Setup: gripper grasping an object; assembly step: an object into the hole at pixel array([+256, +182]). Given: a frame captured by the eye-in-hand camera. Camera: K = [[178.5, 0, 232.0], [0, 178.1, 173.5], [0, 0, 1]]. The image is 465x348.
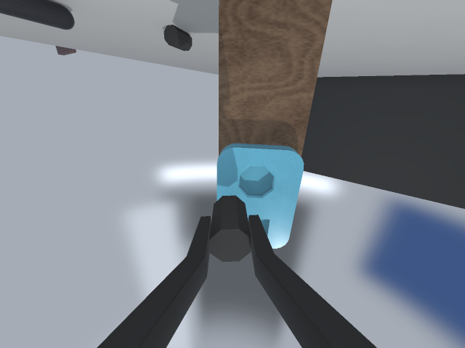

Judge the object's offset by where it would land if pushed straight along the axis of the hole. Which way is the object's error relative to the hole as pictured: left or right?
Left
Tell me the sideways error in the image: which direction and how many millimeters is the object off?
Left, 16 mm
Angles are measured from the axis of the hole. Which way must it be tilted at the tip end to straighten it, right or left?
right
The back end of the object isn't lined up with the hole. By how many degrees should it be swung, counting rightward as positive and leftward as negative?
-6.1°
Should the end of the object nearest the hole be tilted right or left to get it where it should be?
right
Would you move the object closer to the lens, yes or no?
Yes
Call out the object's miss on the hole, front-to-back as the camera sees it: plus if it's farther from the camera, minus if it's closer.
+13 mm
